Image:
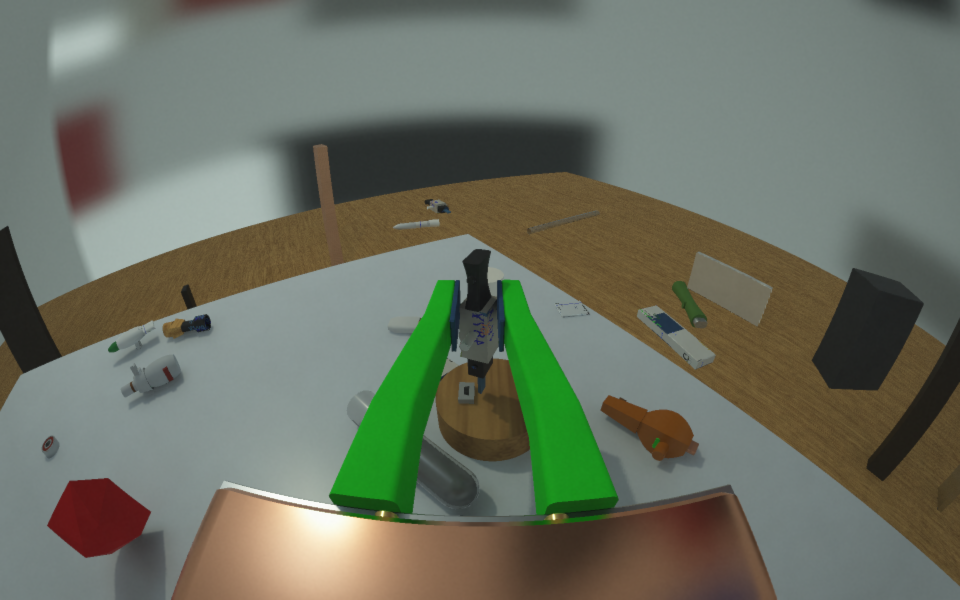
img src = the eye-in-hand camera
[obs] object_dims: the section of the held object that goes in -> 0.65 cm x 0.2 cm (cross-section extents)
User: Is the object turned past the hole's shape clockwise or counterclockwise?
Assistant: clockwise
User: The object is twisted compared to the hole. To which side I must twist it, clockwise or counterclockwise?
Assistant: Counterclockwise
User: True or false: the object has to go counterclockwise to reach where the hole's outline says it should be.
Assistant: True.
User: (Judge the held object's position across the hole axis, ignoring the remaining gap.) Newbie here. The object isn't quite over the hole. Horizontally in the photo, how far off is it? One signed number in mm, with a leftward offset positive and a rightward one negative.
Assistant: -8 mm
